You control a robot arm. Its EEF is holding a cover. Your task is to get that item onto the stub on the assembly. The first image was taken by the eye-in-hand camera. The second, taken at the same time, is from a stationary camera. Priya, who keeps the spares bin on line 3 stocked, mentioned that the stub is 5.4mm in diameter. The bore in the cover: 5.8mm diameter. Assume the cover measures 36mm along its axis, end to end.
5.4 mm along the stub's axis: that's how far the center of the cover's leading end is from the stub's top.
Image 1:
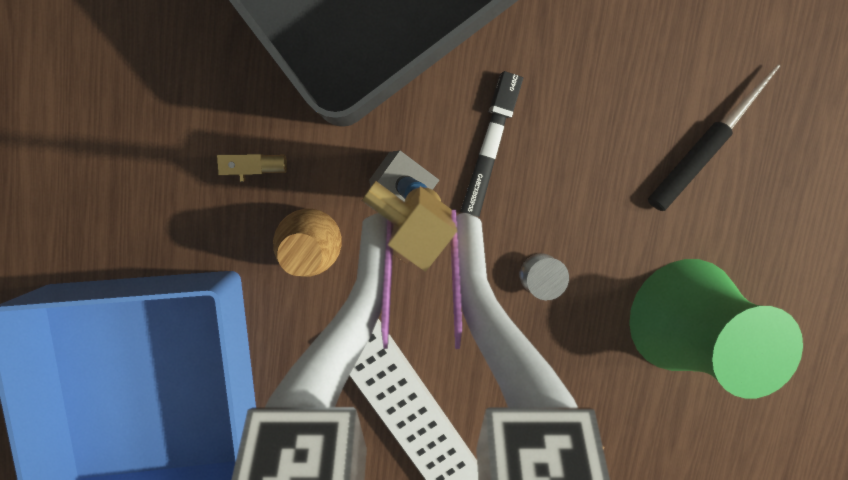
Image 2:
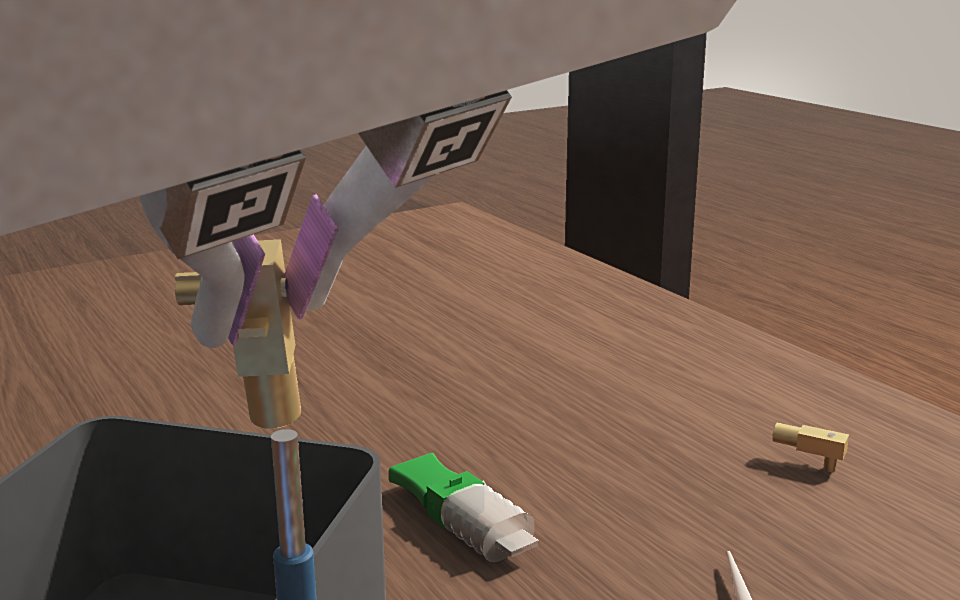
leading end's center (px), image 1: (422, 205)
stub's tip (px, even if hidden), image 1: (426, 202)
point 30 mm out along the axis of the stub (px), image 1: (442, 214)
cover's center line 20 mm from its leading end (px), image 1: (422, 221)
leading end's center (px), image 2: (275, 414)
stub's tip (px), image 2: (284, 435)
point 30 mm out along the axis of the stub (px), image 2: (273, 297)
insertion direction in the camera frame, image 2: [0.00, 0.94, 0.35]
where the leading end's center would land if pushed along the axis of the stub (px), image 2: (277, 438)
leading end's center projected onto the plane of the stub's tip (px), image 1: (420, 203)

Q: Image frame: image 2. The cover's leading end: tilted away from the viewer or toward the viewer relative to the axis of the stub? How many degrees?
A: 7.5 degrees away

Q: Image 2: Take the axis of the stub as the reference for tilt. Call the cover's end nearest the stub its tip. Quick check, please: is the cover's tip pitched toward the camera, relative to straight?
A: No

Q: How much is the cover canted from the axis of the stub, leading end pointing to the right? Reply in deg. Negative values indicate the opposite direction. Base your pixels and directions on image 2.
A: 3.5

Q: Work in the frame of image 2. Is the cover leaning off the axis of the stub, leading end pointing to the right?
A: yes

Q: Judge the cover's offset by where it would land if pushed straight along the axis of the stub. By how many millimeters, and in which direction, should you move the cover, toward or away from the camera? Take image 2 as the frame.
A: 1.2 mm away from the camera

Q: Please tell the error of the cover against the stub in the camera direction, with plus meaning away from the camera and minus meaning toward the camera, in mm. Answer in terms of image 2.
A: -1.2 mm
